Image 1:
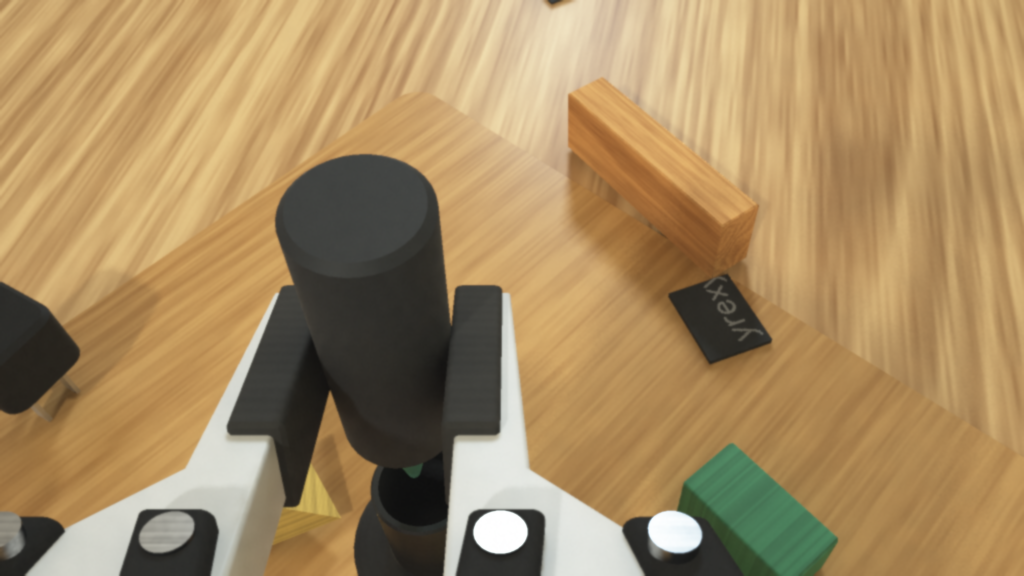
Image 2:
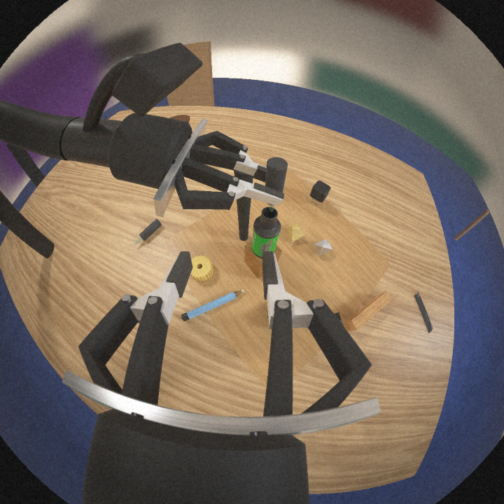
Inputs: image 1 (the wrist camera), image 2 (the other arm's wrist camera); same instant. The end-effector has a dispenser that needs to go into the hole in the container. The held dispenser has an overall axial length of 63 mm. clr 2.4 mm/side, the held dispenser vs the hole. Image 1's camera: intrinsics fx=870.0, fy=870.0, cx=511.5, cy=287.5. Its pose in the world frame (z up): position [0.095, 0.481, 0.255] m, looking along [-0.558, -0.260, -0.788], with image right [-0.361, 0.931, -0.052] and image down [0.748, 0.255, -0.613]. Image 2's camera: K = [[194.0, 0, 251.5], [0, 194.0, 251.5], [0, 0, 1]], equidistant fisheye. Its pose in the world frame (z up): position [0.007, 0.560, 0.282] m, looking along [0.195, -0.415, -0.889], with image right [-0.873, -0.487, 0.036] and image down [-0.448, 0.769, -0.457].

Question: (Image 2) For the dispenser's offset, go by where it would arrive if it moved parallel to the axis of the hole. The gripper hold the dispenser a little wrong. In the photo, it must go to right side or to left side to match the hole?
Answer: Left side
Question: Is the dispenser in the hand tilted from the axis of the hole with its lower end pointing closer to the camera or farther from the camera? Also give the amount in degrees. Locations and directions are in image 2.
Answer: 3° farther
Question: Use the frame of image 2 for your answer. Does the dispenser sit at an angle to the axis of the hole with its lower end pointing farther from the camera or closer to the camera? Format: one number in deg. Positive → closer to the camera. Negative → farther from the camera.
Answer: -3
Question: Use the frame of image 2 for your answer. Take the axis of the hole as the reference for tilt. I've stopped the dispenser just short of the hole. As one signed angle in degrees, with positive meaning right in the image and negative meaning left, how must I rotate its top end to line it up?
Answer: 2°
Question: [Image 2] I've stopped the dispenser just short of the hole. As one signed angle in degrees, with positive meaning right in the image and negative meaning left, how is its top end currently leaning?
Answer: -2°
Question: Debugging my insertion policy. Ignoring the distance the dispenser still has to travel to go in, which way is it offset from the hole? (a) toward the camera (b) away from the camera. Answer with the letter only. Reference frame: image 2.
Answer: b
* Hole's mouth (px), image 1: (423,483)
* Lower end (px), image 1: (414,472)
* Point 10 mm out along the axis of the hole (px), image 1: (414,453)
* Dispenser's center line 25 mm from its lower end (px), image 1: (397,394)
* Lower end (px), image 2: (271,211)
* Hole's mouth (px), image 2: (269,212)
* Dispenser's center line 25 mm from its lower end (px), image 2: (273,194)
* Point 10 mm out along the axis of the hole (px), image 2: (270,206)
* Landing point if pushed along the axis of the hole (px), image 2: (271,211)
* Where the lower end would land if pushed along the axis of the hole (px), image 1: (415,475)
